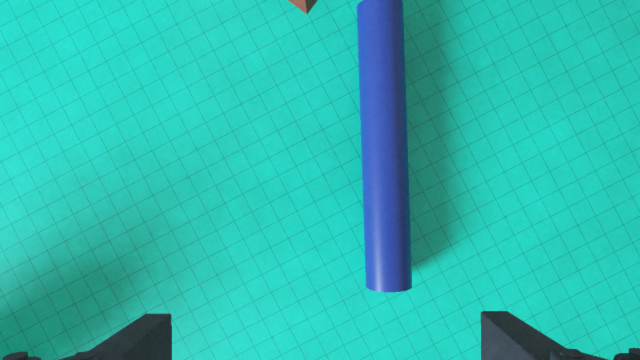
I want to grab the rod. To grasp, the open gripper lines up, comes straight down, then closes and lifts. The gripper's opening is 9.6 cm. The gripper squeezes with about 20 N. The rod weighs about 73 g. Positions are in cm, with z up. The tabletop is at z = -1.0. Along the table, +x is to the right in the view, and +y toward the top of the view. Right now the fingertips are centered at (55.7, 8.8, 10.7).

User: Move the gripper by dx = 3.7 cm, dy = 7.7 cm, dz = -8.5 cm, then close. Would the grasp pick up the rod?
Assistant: No.

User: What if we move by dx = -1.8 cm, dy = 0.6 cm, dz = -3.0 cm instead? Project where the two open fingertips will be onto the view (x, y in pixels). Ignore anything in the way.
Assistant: (153, 299) and (403, 297)

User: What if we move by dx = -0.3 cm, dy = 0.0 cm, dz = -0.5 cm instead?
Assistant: (166, 339) and (464, 337)
